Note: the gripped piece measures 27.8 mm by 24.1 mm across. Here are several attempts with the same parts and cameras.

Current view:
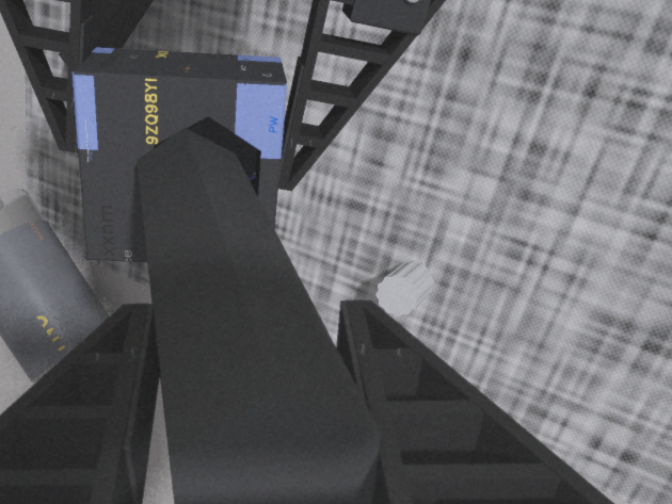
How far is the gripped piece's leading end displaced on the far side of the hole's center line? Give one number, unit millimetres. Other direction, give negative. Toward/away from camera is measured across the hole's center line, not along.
+2
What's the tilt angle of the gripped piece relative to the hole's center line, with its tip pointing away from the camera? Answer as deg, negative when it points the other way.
+2
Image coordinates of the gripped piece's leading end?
(188, 185)
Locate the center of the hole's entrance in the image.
(206, 178)
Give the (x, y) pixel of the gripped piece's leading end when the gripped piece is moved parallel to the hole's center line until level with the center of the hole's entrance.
(188, 182)
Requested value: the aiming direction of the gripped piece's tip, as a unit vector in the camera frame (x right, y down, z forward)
[-0.15, -0.55, 0.82]

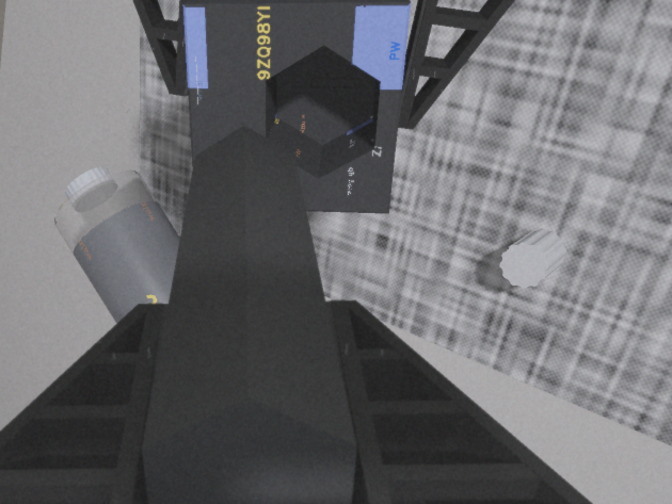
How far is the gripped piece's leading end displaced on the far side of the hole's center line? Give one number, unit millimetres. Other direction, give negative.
+20
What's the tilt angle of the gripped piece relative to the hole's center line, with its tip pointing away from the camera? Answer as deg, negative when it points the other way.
+2
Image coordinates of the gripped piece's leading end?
(245, 182)
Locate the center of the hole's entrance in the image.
(320, 115)
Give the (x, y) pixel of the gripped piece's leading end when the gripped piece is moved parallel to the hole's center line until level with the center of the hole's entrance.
(246, 179)
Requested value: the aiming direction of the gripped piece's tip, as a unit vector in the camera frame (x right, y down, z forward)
[0.01, -0.56, 0.83]

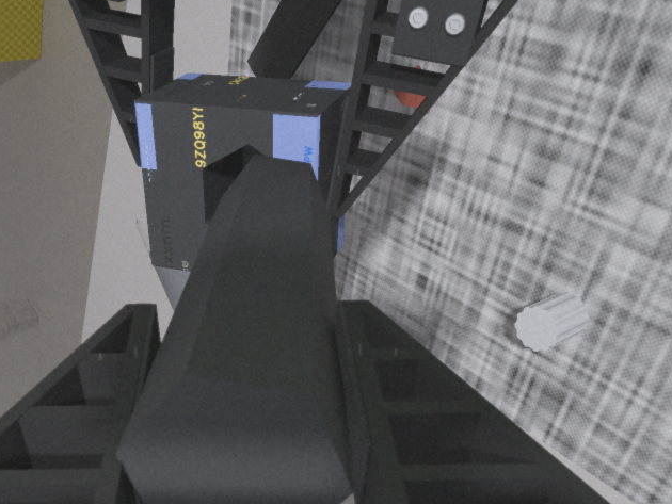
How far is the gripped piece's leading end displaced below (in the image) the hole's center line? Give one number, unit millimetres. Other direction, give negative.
-2
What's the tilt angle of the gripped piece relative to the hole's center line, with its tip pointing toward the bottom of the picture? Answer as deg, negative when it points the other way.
+6
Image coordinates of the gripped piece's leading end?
(275, 206)
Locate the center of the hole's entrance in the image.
(249, 201)
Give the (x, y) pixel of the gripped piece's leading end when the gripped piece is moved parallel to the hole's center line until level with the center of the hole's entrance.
(281, 199)
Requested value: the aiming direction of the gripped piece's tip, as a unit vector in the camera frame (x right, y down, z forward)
[0.09, -0.48, 0.87]

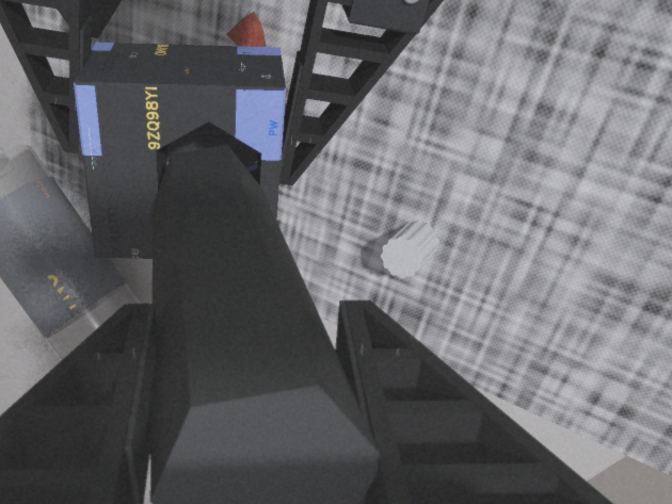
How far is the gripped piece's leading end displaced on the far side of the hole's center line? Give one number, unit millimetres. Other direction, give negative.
+2
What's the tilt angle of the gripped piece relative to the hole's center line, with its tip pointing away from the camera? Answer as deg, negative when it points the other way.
+10
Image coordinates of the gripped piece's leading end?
(207, 197)
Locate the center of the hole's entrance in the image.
(208, 180)
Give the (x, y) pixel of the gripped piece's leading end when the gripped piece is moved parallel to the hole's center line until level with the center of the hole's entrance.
(208, 187)
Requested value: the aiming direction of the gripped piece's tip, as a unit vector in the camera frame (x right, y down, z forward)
[-0.10, -0.51, 0.85]

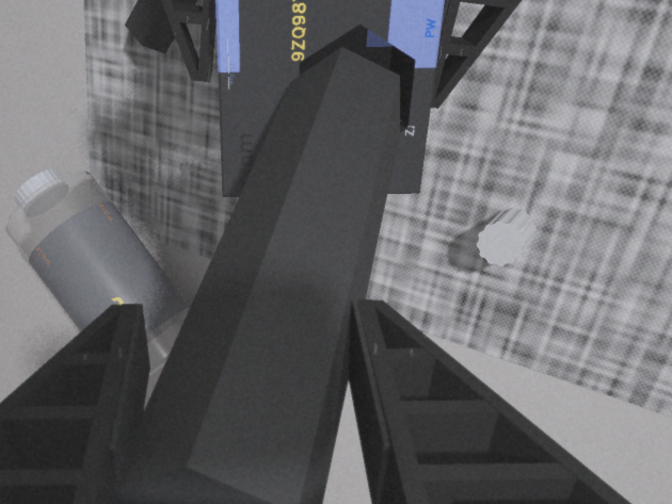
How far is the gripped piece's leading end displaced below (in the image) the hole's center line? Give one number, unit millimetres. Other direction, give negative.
+2
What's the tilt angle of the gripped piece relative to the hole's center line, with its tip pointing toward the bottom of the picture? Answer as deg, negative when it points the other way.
-15
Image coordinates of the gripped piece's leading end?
(345, 108)
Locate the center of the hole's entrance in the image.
(355, 96)
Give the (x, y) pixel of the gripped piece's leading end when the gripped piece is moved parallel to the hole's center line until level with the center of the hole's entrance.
(343, 103)
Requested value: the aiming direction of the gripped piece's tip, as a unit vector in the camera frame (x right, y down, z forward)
[0.26, -0.73, 0.64]

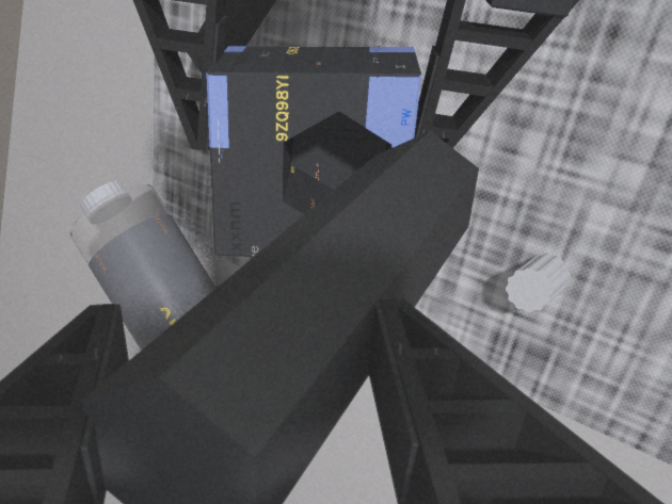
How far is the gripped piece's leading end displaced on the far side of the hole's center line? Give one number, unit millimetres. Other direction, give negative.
+4
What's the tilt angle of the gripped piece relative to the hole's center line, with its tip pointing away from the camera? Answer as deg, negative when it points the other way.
+3
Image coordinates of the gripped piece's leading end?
(422, 190)
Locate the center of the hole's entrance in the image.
(335, 174)
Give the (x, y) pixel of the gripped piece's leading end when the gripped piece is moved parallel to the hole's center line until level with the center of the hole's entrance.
(420, 179)
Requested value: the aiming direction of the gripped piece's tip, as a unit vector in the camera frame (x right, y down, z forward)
[0.47, -0.50, 0.72]

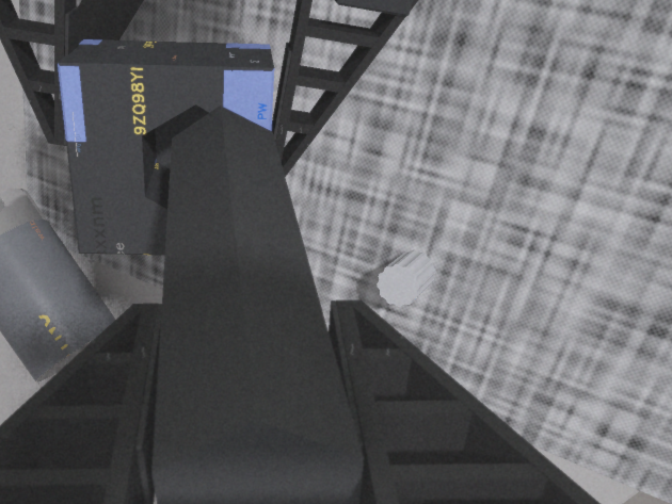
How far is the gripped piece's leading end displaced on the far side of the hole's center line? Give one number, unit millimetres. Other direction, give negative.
-3
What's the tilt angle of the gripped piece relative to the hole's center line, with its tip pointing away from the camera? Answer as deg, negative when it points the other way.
-3
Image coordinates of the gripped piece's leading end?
(223, 163)
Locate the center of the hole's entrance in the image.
(196, 168)
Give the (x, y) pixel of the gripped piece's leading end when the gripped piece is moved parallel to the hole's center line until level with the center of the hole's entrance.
(224, 161)
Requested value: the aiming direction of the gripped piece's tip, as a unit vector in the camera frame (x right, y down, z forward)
[-0.05, -0.61, 0.79]

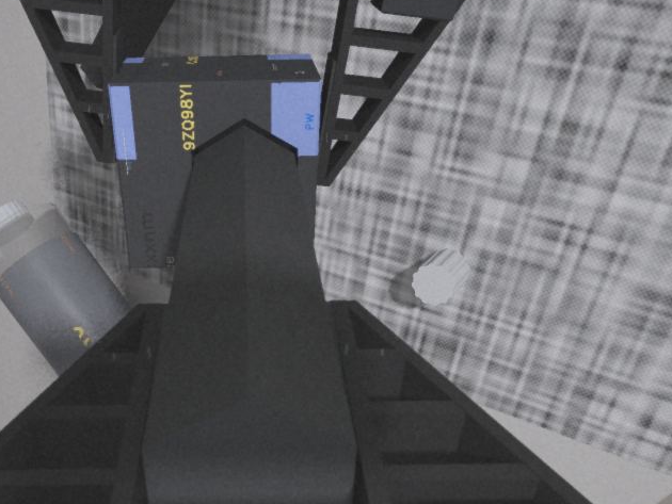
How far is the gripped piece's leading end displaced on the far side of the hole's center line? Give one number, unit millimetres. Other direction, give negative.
0
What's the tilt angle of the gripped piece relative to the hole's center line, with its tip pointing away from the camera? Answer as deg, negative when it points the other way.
0
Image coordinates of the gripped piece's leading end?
(245, 182)
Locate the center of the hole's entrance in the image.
(245, 180)
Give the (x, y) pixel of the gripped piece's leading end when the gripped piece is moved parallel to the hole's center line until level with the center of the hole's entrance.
(245, 180)
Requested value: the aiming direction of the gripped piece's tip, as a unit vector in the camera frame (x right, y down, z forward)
[0.01, -0.56, 0.83]
